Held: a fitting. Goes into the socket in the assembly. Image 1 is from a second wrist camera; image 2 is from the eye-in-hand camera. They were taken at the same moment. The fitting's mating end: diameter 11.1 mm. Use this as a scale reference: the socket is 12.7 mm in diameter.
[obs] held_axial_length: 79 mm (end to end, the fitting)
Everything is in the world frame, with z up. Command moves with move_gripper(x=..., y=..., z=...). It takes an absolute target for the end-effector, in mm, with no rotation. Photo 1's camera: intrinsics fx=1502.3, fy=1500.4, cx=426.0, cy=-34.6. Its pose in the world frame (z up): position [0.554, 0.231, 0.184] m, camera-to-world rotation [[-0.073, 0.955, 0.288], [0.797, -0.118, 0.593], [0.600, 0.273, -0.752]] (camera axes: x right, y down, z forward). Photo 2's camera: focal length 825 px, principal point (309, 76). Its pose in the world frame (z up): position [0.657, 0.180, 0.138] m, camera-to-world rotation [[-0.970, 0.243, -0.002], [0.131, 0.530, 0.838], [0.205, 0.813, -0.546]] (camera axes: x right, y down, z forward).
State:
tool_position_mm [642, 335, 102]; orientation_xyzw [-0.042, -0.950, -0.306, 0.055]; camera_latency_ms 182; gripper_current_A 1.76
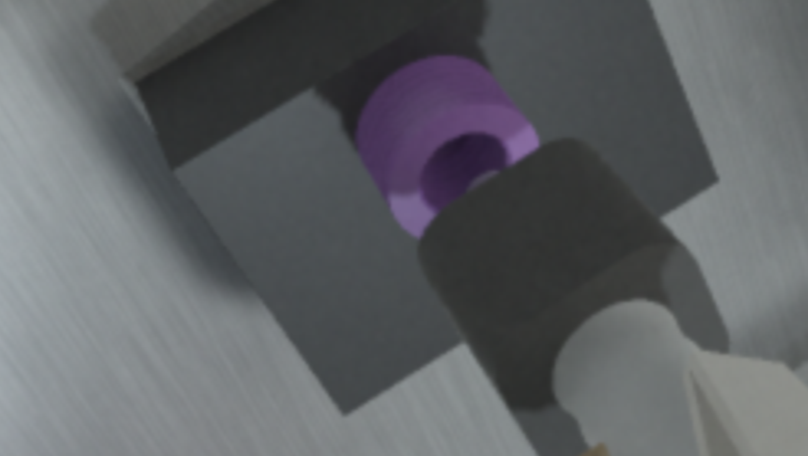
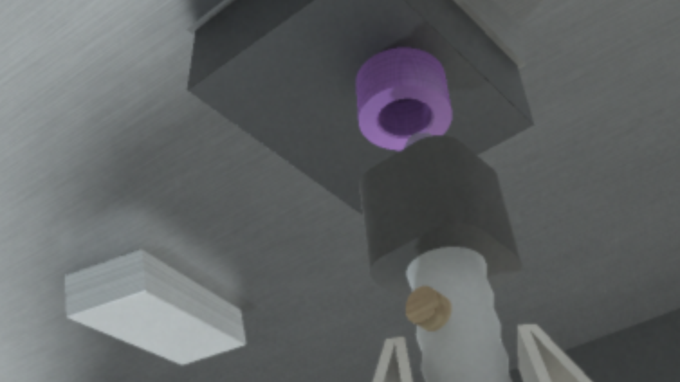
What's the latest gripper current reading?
1.76 A
